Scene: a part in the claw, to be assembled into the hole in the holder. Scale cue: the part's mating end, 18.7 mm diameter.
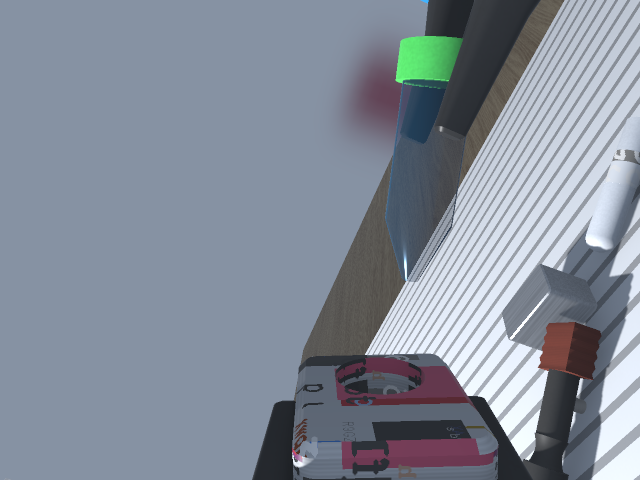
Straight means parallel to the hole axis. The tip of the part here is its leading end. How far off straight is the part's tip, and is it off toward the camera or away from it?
3°, away from the camera

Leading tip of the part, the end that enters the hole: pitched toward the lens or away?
Away

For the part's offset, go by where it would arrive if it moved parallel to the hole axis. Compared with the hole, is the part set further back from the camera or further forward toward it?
Further back

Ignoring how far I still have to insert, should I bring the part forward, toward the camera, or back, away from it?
I should bring it forward.

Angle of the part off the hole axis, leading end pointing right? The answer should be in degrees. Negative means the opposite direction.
-7

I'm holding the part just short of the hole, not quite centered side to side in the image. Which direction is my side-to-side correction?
Leftward.

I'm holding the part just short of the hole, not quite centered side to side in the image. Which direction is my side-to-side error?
Rightward.
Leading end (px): (410, 279)
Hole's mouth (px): (379, 374)
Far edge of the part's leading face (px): (409, 277)
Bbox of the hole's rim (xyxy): [335, 357, 425, 394]
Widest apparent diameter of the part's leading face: 16 px
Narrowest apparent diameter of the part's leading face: 4 px
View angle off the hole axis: 67°
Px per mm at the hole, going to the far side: 1.9
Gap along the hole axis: 11.6 mm
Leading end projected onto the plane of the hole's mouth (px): (409, 318)
